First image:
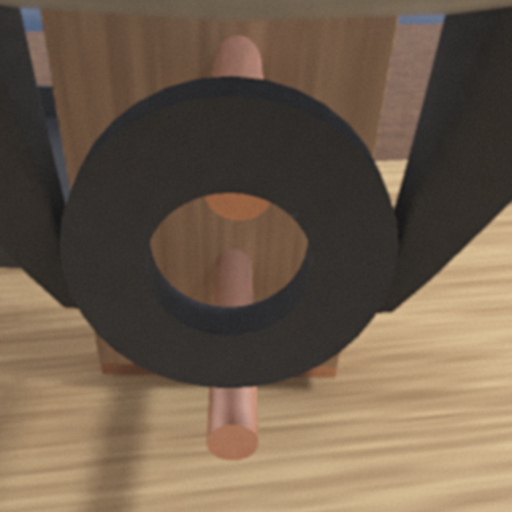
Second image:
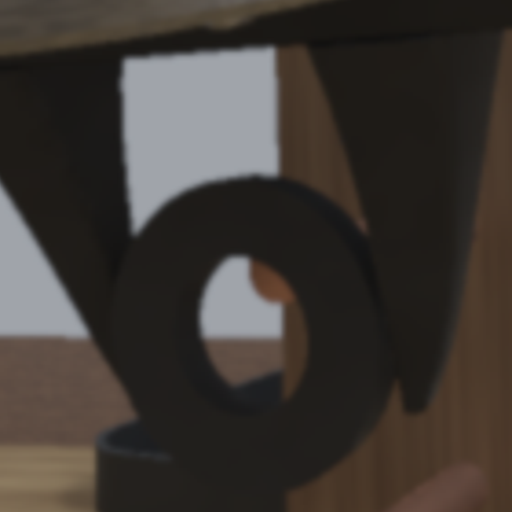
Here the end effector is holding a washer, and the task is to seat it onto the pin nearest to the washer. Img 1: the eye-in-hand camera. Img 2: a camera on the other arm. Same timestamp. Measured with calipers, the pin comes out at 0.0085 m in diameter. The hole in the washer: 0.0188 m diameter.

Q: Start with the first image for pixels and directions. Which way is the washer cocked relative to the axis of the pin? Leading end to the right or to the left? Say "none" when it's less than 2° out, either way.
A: none

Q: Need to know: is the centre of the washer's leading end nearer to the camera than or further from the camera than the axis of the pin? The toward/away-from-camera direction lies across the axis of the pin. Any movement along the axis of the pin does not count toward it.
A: Further

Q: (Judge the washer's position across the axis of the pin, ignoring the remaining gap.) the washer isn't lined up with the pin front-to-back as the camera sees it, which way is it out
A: back, away from the camera

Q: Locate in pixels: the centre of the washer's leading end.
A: [228, 243]

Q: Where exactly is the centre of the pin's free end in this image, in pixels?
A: [239, 185]

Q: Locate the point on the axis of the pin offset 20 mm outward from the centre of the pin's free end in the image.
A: [240, 277]

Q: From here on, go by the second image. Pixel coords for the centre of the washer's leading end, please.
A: [265, 325]

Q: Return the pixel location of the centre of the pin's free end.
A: [276, 269]

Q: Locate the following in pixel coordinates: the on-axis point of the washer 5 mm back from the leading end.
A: [242, 334]

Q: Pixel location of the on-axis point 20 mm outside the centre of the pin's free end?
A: [177, 292]

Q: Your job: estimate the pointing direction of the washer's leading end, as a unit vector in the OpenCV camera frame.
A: [0.38, -0.01, 0.93]

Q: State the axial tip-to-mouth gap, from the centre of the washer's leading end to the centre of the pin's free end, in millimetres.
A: 1.3 mm

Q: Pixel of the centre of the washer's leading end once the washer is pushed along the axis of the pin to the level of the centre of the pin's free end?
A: [270, 323]

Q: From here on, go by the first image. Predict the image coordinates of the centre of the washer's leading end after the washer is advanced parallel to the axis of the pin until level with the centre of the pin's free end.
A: [228, 238]

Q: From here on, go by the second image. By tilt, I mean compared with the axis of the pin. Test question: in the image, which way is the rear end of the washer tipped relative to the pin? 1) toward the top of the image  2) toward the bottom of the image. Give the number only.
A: 2

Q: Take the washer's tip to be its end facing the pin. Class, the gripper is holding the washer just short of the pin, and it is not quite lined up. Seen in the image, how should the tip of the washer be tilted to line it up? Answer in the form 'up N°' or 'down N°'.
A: down 4°
